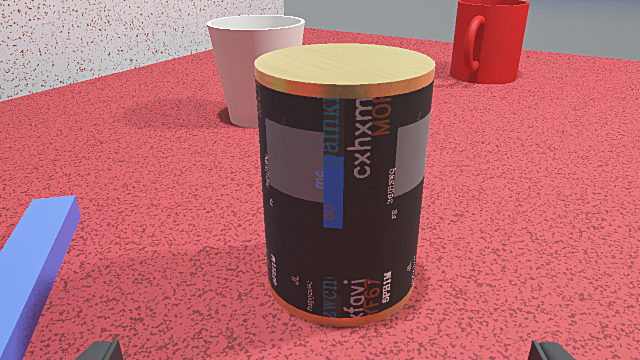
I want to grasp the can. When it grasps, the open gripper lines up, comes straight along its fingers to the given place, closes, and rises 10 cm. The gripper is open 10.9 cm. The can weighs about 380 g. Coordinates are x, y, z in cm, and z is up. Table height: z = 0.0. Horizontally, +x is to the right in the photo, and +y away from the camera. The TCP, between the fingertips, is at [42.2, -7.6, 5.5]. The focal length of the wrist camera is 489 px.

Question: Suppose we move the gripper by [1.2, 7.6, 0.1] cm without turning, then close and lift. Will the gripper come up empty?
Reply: Yes.
